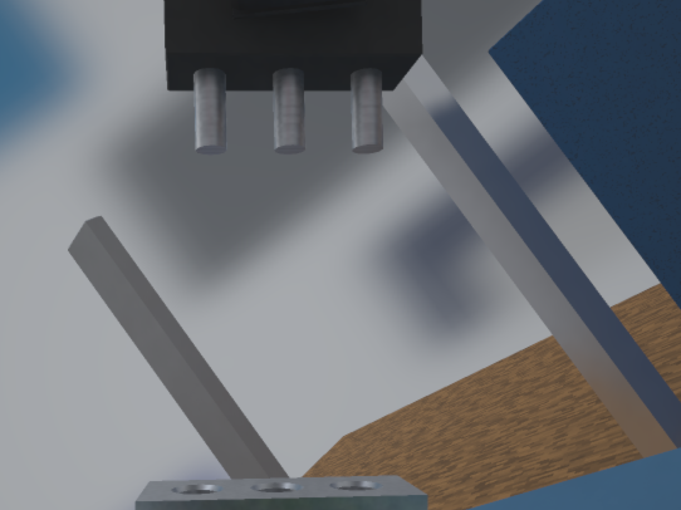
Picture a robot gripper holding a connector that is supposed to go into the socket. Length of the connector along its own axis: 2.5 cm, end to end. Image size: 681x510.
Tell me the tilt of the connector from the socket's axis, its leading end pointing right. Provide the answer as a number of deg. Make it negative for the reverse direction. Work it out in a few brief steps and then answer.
Leading end at (290, 149)
20 mm back along its center line: (286, 17)
If it were straight, that would be at (286, 19)
The difference has a component of 0.0 px right
At about 6.61 px/mm, that's 0.0 / 6.61 = 0.0 mm
Its tail end leans asin(0.0 / 20) = 0° that way
=> 0

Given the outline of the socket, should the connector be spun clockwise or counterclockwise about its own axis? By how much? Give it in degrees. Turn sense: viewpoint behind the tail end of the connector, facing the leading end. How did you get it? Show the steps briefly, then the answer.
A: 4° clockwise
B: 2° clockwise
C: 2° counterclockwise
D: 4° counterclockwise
Across its leading end, its midline runs from (197, 150) to (381, 149)
Matched to the socket, that would run from (197, 152) to (383, 147)
So it's rolled about 4° counterclockwise
=> A

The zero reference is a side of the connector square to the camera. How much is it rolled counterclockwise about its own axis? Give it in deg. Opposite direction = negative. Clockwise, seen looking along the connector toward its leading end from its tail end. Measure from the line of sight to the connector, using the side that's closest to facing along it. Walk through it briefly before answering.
Across its leading end, its midline runs from (197, 150) to (381, 149)
Square to the camera, that would run from (198, 155) to (384, 144)
So it's rolled about 10° counterclockwise
=> 10
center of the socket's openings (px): (276, 487)
